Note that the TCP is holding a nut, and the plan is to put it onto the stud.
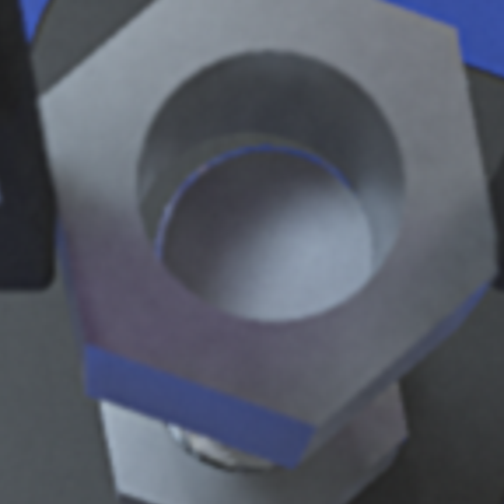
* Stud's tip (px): [267, 255]
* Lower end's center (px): [251, 254]
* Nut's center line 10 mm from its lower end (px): [265, 204]
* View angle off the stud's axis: 17°
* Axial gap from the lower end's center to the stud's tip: 1.9 mm
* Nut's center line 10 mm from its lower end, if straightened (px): [258, 205]
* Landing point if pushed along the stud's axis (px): [250, 262]

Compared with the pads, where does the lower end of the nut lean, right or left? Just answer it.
Left

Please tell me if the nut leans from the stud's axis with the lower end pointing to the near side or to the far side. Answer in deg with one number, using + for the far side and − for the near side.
-1

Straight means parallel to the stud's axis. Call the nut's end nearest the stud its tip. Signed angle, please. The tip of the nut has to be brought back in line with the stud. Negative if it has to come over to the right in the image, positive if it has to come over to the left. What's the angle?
-3°

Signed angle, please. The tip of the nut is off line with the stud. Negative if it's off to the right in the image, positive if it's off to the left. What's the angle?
3°

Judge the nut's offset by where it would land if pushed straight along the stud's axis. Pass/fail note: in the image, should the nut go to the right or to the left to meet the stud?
To the right

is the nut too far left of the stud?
yes
